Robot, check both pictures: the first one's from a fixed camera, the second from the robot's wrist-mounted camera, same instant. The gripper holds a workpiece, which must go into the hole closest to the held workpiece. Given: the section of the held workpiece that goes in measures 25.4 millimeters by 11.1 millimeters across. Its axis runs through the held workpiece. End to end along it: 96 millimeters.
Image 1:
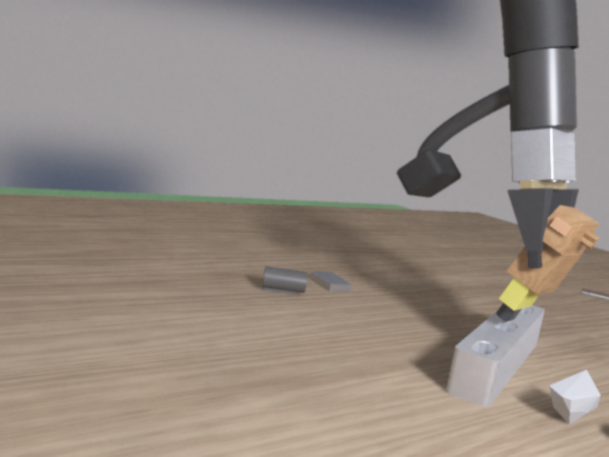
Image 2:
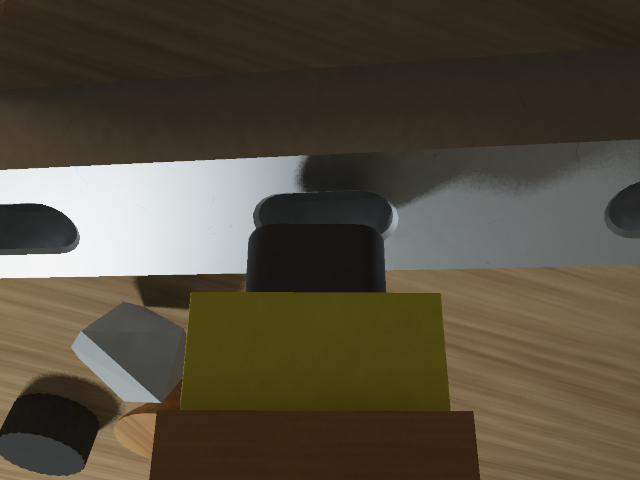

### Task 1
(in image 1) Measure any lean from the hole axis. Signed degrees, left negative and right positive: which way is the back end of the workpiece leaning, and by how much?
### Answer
+22°
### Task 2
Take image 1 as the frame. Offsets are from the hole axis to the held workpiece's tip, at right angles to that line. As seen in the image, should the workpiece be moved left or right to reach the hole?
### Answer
Right
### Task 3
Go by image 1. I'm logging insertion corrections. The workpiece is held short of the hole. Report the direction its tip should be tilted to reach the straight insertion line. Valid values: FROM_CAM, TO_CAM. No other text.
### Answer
TO_CAM
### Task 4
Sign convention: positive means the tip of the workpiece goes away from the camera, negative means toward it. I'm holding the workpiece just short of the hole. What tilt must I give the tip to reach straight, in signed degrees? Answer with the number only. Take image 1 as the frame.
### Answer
-2
